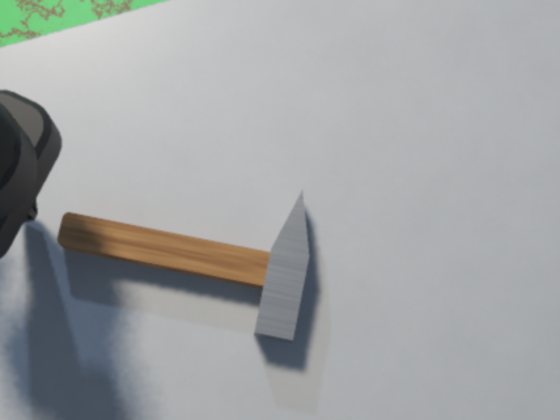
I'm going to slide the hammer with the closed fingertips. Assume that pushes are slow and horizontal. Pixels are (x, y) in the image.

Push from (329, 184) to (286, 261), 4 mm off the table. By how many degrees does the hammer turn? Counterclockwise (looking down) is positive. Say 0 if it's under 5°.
20
